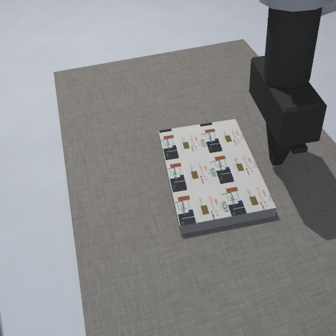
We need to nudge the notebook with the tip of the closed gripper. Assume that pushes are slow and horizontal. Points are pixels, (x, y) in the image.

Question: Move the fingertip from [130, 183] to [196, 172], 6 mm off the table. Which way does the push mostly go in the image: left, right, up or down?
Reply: right

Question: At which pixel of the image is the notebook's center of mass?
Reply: [211, 169]

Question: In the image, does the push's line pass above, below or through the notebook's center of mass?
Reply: Through it

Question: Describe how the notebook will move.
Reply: It slides along with almost no turn.
